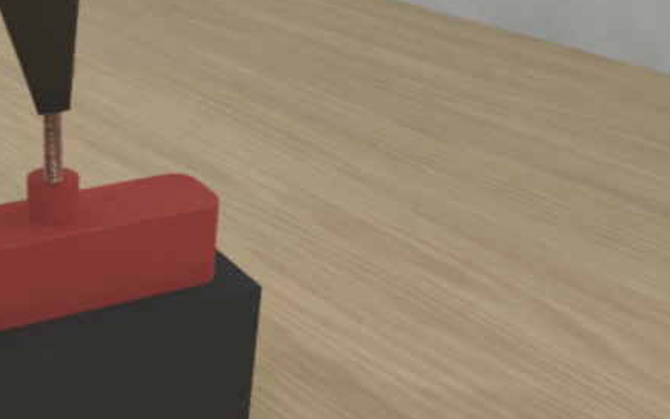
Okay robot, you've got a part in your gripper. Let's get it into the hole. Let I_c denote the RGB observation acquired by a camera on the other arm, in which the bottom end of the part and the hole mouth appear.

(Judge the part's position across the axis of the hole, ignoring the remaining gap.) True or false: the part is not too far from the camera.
True
